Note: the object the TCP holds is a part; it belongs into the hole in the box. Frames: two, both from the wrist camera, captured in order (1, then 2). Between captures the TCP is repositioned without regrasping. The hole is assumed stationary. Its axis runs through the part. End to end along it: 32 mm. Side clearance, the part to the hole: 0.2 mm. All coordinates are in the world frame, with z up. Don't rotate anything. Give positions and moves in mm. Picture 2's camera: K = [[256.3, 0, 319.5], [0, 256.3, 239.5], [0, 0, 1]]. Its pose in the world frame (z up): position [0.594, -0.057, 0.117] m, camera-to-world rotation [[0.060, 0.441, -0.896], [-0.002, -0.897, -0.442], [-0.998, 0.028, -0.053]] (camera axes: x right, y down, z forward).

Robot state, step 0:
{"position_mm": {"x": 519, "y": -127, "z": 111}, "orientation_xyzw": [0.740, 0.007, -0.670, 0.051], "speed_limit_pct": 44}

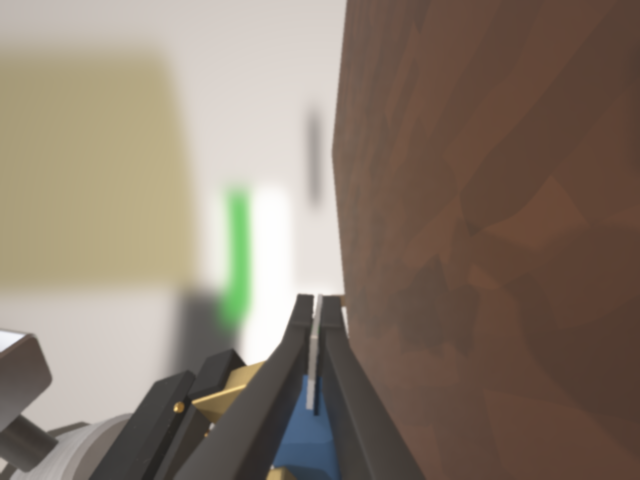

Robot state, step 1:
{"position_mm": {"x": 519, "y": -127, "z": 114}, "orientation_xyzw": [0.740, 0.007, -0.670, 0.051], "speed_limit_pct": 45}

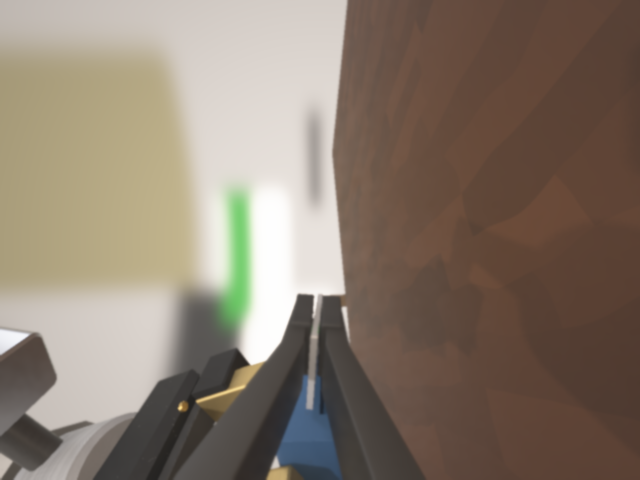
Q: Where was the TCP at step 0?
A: {"x": 519, "y": -127, "z": 111}
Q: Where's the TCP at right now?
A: {"x": 519, "y": -127, "z": 114}
